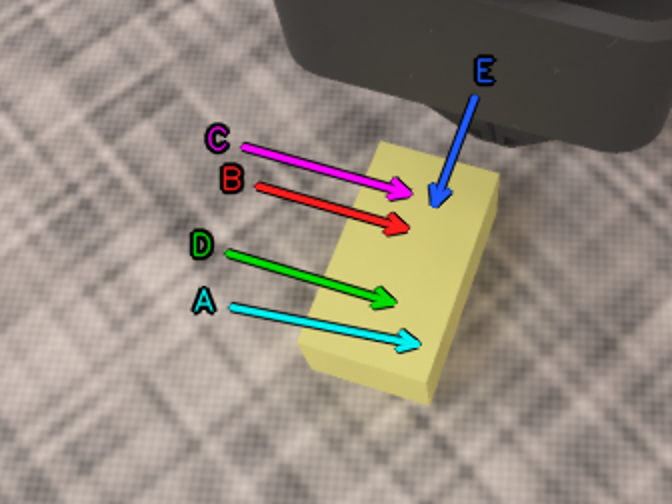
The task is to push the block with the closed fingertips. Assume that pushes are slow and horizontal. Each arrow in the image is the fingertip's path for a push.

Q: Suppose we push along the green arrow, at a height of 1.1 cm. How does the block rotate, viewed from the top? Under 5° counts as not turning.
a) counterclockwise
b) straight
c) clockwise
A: a
